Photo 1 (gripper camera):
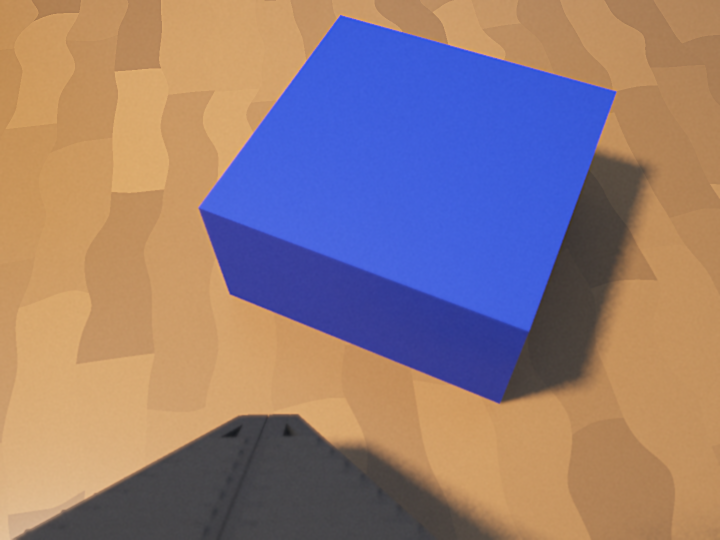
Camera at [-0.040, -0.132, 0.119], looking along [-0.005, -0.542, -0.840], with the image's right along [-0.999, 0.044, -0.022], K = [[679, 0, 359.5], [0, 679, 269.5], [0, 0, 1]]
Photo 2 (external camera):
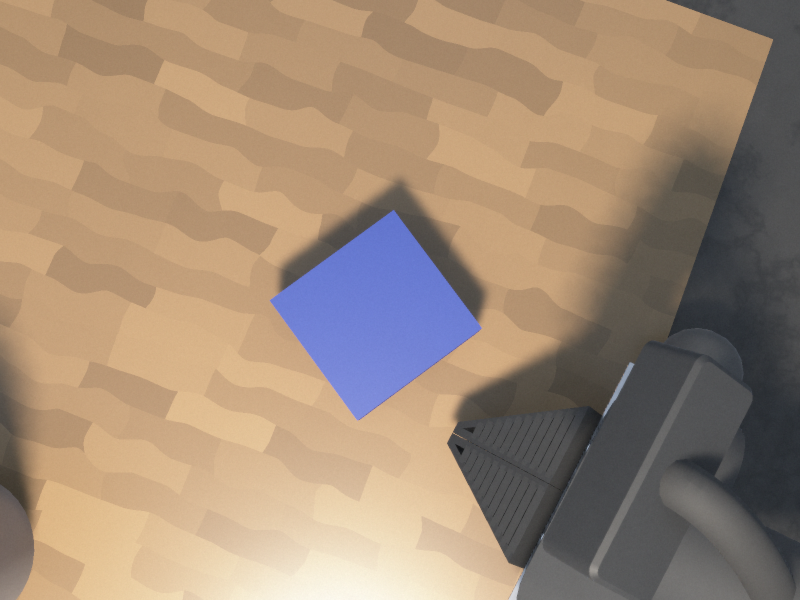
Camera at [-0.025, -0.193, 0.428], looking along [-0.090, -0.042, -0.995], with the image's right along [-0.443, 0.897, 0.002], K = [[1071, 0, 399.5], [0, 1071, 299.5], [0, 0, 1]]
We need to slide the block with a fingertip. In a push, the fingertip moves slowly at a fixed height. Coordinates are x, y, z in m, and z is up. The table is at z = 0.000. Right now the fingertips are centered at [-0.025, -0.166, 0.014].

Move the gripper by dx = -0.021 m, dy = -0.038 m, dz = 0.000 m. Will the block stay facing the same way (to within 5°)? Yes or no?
Yes

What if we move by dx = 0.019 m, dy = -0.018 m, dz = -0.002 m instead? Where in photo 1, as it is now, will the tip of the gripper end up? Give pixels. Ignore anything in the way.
[169, 358]

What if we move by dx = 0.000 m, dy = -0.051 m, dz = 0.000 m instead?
[278, 200]

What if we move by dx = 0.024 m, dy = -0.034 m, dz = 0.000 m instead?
[147, 278]

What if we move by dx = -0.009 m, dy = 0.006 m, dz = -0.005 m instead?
[333, 499]

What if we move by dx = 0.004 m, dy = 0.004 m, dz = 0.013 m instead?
[227, 455]
